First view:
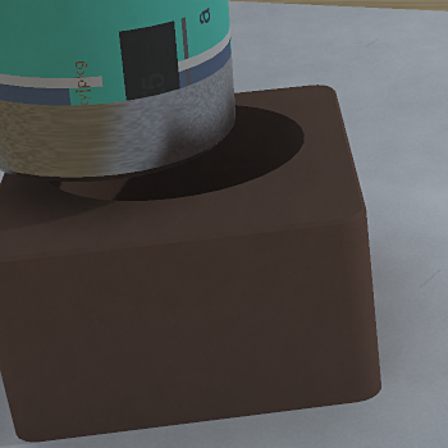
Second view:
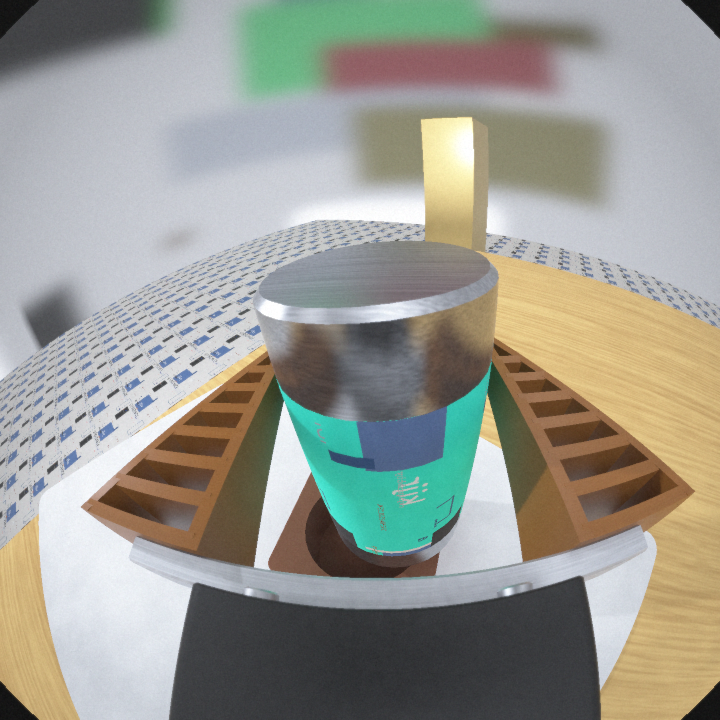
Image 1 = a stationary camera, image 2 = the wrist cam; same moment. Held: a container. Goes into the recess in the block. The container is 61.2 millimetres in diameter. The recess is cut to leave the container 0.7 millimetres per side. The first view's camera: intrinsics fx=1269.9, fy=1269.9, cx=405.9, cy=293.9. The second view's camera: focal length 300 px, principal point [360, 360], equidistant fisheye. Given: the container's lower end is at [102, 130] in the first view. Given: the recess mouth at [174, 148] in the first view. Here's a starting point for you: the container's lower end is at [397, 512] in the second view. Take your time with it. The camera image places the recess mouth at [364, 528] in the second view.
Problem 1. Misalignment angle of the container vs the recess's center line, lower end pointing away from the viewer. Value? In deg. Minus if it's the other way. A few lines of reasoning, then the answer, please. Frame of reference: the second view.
If it were straight, the container would be seen about 25° from end-on
It's seen about 28° from end-on
Its back end leans 28 - 25 = 3° away from the viewer, so its lower end points toward the viewer
Answer: -3
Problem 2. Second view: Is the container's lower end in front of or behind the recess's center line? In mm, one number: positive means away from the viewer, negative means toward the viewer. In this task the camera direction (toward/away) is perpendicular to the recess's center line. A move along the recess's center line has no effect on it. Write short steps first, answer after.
The second view: lower end at [397, 512], recess at [364, 528]
The first view: lower end at [102, 130], recess at [174, 148]
Let g be the gap along the axis, d the offset away from the second view's camera, and s the offset to the right in the second view
s ≈ 16.9 mm
In the second view it looks 5.0 mm out along the axis: 0.38 g + 0.92 d - 0.12 s = 5.0
In the first view it looks 6.3 mm out along the axis: 0.94 g - 0.33 d - 0.08 s = 6.3
Solving: g = 9.5 mm, d = 3.7 mm
Answer: +3.7
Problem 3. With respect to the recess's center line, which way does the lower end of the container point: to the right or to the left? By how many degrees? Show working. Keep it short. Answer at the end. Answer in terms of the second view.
Lower end at [397, 512]
50 mm back along its center line: [392, 449]
If it were straight, that would be at [399, 454]
The difference has a component of 6.6 px to the left
At about 2.69 px/mm, that's 6.6 / 2.69 = 2.5 mm
Its back end leans asin(2.5 / 50) = 3° that way, so its lower end points to the right
Answer: 3° right
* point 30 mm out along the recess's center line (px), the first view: [155, 25]
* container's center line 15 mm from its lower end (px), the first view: [94, 67]
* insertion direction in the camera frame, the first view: [0.06, 0.88, 0.46]
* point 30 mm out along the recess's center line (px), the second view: [360, 503]
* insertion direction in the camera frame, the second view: [0.08, 0.81, 0.58]
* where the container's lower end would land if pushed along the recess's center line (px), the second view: [396, 519]
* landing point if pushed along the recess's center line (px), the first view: [109, 168]
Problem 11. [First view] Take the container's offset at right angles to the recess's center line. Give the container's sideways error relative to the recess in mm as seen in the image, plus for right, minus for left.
-15.8 mm
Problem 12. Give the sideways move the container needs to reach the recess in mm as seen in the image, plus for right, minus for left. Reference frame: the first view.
+15.8 mm
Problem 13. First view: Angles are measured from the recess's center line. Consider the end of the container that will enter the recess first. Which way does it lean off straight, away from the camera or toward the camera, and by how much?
Away from the camera, 3°
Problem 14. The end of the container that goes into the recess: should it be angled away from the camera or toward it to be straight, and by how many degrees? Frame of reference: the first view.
Toward the camera, 3°
